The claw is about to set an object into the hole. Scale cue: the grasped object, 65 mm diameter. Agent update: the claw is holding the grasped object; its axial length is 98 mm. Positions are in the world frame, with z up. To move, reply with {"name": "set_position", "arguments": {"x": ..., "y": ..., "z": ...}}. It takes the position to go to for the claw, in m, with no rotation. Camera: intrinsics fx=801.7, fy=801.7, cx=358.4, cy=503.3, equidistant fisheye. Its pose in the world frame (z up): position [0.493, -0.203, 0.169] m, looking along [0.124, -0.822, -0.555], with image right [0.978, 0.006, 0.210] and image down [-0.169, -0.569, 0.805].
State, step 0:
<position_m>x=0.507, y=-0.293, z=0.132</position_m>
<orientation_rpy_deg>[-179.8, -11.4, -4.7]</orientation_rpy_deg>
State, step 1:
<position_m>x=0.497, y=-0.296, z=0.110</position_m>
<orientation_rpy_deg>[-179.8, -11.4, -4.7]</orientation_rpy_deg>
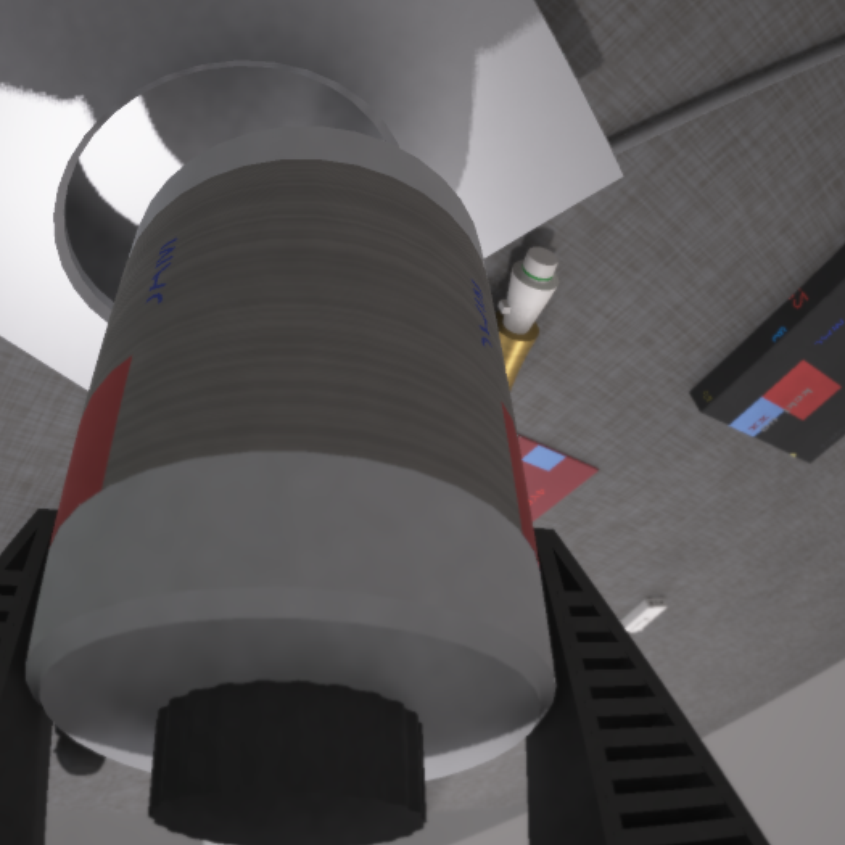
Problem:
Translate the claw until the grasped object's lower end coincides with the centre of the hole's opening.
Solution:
{"name": "set_position", "arguments": {"x": 0.485, "y": -0.296, "z": 0.090}}

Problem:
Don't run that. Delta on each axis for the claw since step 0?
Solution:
x=-0.010, y=-0.003, z=-0.022
